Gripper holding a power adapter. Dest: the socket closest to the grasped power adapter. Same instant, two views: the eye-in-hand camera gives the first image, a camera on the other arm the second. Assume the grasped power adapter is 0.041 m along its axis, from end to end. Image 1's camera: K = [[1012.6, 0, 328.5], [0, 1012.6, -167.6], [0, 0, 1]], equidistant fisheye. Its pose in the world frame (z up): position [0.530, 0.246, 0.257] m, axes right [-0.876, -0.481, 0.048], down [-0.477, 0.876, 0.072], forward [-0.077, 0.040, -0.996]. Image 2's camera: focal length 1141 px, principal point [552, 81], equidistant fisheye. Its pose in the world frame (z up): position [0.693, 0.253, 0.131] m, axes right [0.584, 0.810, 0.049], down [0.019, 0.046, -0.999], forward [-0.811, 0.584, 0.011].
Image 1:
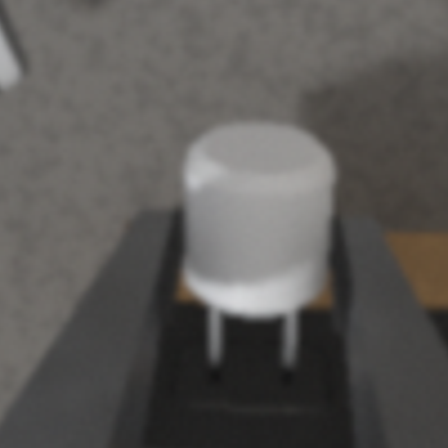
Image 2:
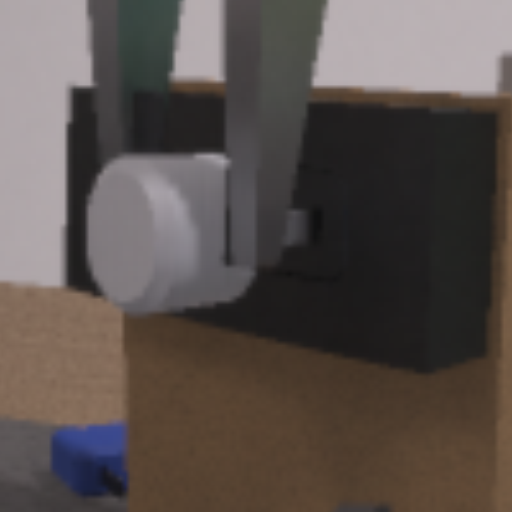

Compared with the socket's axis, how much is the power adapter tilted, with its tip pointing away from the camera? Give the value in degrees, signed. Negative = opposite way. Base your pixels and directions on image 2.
0

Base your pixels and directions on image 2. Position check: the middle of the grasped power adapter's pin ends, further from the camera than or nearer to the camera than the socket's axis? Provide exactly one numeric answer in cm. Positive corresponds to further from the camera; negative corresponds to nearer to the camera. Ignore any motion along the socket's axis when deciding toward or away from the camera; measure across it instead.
0.0
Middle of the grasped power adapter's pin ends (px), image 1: [252, 358]
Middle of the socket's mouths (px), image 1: [251, 373]
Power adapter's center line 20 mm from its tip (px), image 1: [255, 262]
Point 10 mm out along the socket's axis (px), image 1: [253, 328]
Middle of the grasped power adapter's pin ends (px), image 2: [281, 222]
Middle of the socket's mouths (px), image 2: [292, 221]
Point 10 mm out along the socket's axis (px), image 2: [258, 224]
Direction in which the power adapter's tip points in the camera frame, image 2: [0.48, 0.03, 0.88]
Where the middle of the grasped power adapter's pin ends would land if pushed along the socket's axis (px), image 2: [292, 221]
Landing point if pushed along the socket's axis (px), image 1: [251, 373]

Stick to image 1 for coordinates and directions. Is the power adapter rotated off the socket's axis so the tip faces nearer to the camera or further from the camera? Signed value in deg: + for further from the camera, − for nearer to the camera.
0
